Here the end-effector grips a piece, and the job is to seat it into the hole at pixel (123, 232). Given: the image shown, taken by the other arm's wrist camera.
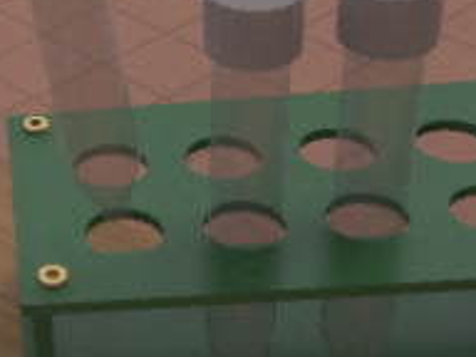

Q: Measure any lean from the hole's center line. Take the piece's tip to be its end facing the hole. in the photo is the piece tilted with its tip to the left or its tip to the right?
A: right
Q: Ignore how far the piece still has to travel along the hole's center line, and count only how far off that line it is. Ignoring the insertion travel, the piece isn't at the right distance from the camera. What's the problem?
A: It's too close to the camera.
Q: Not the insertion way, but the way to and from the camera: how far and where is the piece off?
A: 7.8 mm too close to the camera
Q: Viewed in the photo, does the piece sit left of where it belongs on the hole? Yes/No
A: Yes
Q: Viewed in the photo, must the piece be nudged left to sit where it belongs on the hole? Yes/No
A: No
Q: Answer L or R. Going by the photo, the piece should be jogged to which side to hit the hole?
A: R
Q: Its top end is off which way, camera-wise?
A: Away from the camera.
